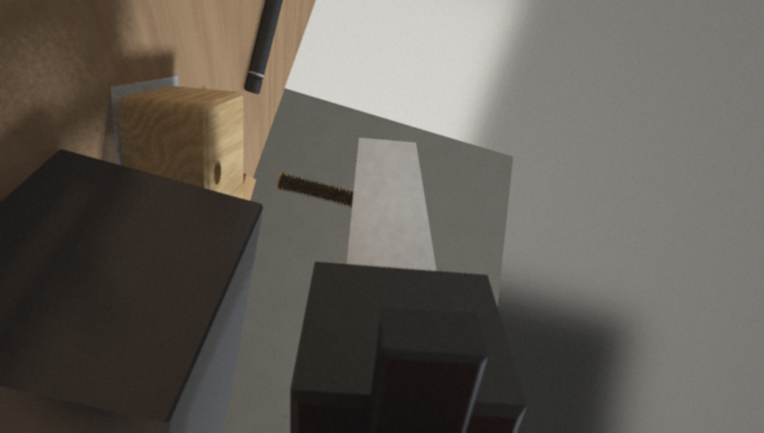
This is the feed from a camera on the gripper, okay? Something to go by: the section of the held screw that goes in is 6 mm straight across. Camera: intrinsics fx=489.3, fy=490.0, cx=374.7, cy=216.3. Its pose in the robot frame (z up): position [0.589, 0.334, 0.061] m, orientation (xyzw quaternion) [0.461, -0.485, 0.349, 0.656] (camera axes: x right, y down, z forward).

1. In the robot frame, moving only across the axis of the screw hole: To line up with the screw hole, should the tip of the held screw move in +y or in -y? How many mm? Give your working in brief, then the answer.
Move down in the image ≈ -0.8 mm, along [-0.94, 0.27, 0.19]
Move away from the camera ≈ 2.7 mm, along [-0.27, -0.96, 0.05]
y: -0.8 × 0.27 + 2.7 × -0.96 = -2.8 mm
Answer: -y, 2.8 mm

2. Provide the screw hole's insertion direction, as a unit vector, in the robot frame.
[-0.20, 0.00, -0.98]

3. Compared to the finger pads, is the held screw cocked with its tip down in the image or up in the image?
Up

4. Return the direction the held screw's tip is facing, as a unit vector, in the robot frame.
[-0.02, 0.03, -1.00]

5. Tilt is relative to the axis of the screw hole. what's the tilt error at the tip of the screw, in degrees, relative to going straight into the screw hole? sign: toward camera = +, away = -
+5°

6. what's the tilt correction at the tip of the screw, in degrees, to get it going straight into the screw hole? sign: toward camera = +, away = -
-5°

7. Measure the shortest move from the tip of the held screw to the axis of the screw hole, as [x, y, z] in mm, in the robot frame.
[0.0, -2.8, 0.0]

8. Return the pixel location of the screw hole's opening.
(217, 172)

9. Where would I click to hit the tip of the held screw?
(278, 180)

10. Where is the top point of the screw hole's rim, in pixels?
(218, 160)

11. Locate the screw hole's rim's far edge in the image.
(221, 172)

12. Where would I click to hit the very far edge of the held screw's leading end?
(279, 180)

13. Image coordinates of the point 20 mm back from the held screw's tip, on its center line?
(345, 197)

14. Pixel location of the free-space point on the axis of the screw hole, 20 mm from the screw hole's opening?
(285, 178)

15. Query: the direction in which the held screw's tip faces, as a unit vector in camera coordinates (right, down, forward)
[-0.96, -0.24, -0.13]

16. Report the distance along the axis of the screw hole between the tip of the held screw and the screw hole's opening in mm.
18.7 mm

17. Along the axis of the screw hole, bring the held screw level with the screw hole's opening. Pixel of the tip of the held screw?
(214, 175)

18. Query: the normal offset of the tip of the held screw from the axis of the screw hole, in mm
2.8 mm

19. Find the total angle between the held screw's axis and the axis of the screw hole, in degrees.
11°
